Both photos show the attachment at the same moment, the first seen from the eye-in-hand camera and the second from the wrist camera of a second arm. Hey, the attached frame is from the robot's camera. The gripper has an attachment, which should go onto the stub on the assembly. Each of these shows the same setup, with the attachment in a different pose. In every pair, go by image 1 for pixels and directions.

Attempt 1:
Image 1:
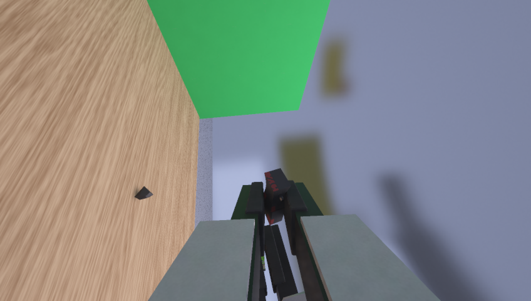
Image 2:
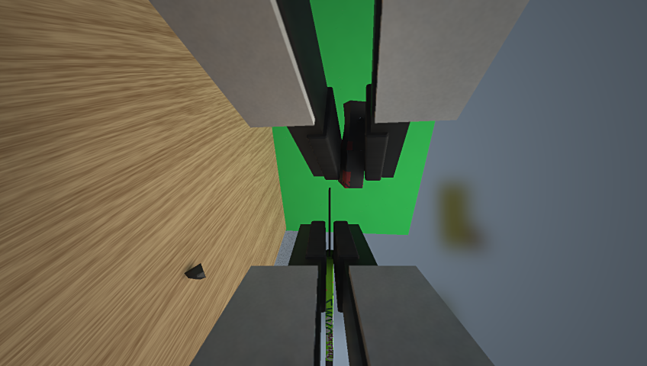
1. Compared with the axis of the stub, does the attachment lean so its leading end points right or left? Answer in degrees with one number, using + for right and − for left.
-4
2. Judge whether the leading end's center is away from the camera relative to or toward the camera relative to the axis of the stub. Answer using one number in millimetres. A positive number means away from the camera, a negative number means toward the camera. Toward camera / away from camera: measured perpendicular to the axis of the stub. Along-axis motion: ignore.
7.5
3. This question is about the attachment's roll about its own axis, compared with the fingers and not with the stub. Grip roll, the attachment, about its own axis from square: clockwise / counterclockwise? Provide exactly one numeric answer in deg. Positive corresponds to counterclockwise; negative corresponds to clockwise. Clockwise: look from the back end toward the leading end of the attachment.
20
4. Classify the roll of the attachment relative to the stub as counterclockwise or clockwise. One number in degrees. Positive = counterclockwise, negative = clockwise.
13
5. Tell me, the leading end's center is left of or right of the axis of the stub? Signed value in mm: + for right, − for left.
9.0
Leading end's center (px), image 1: (271, 213)
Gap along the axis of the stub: 0.5 mm

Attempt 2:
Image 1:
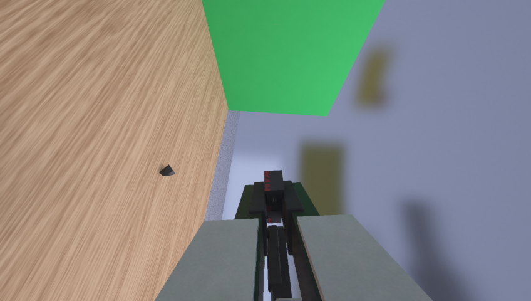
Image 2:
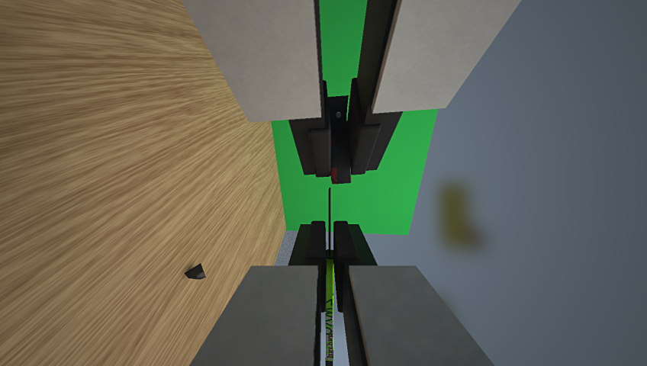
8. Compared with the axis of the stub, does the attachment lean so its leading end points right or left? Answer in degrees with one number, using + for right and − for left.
4
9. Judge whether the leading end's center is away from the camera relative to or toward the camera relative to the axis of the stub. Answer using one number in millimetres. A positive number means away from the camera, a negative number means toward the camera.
6.8
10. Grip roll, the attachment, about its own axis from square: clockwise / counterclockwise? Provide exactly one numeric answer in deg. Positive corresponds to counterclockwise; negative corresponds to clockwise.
0
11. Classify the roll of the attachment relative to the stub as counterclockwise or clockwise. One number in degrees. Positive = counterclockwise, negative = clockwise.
5
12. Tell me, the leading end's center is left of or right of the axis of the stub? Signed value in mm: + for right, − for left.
4.7
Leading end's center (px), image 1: (273, 213)
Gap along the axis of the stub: 2.6 mm
